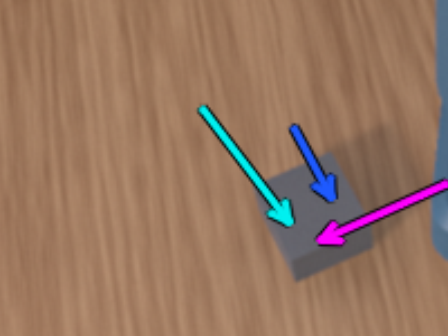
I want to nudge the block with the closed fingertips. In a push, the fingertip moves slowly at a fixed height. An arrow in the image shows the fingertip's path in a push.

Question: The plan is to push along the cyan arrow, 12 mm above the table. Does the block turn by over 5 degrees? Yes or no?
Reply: Yes

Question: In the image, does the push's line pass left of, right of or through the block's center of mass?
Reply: Left of it

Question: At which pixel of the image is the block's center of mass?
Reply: (313, 216)

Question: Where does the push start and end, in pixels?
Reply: From (203, 109) to (289, 221)
